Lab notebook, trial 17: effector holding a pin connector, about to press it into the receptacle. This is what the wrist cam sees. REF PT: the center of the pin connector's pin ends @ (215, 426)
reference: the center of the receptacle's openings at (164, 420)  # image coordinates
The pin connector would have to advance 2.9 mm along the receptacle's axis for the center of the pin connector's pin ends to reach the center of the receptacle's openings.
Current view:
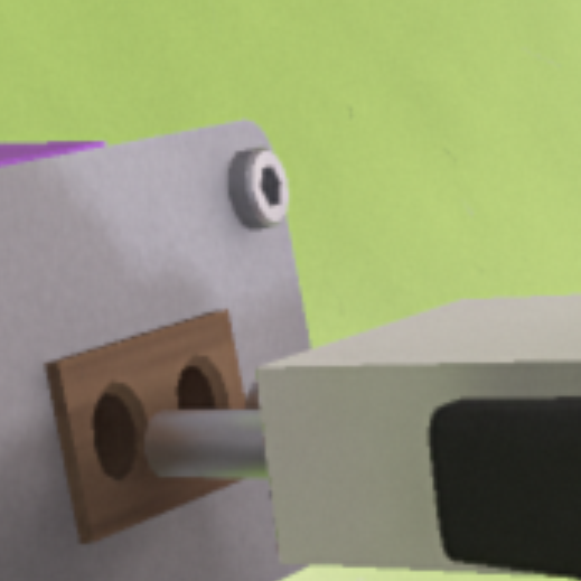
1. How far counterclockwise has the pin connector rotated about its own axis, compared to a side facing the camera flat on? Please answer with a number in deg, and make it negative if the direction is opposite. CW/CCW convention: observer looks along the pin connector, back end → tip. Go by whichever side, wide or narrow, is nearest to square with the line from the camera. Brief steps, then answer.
Across its tip, its midline runs from (211, 395) to (219, 456)
Square to the camera, that would run from (215, 394) to (215, 457)
So it's rolled about 12° counterclockwise
Final answer: 12

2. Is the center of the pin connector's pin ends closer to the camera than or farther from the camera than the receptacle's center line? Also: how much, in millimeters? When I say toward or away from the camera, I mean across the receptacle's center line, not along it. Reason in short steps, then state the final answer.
Tip at (215, 426), receptacle at (164, 420)
Gap along the axis ≈ 2.9 mm
Pushed straight in, it lands at (179, 430)
Its miss has a component of 14.1 px farther from the camera
Scale that way ≈ 7.05 px/mm
Offset = 14.1 / 7.05 = 2.0 mm
Final answer: farther, 2.0 mm

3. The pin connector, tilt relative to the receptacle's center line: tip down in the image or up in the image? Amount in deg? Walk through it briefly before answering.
Tip at (215, 426)
10 mm back along its center line: (337, 426)
If it were straight, that would be at (345, 410)
The difference has a component of 14.5 px down in the image
At about 14.51 px/mm, that's 14.5 / 14.51 = 1.0 mm
Its back end leans asin(1.0 / 10) = 6° that way, so its tip points up in the image
Final answer: up, 6°

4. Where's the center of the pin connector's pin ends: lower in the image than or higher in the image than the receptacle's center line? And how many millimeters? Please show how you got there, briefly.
Tip at (215, 426), receptacle at (164, 420)
Gap along the axis ≈ 2.9 mm
Pushed straight in, it lands at (179, 430)
Its miss has a component of 11.9 px down in the image
Scale that way ≈ 13.82 px/mm
Offset = 11.9 / 13.82 = 0.9 mm
Final answer: lower, 0.9 mm

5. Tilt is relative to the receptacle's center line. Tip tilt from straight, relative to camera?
7° away from the camera.

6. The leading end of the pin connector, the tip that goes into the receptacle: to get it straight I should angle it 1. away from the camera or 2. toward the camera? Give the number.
2

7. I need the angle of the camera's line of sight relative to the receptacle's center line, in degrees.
60°
